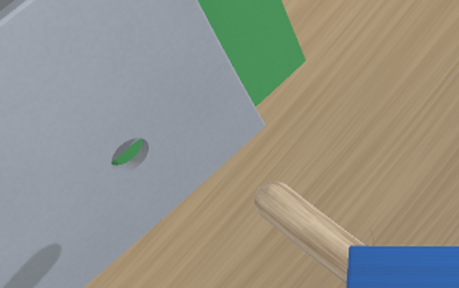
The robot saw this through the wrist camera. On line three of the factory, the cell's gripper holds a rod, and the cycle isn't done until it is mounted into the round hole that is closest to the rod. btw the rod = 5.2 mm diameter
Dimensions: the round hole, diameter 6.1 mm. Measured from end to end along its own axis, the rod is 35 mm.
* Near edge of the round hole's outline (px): (120, 145)
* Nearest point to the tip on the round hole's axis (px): (208, 239)
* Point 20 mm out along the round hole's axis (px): (222, 252)
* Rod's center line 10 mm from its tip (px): (318, 236)
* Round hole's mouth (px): (130, 155)
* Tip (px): (260, 189)
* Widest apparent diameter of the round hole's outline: 43 px
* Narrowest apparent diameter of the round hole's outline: 27 px
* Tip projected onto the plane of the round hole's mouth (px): (179, 112)
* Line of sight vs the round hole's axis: 54 degrees
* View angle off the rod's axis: 63 degrees
